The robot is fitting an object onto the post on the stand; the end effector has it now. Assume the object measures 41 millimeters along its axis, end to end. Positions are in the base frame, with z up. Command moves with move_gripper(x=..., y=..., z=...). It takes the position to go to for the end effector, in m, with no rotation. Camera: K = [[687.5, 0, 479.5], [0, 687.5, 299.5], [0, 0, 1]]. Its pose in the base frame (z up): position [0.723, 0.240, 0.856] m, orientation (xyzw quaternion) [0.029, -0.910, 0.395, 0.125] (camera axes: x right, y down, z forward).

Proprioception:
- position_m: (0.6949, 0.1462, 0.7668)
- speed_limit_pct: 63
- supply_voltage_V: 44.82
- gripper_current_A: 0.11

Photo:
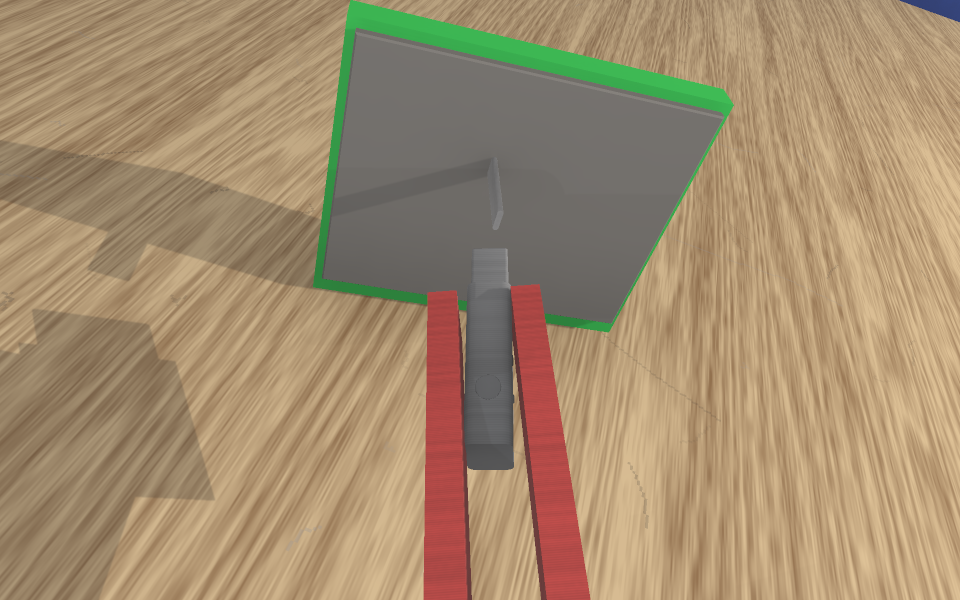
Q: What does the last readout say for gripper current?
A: 0.11 A
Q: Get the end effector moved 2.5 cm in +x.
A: move_gripper(x=0.7199, y=0.1462, z=0.7668)
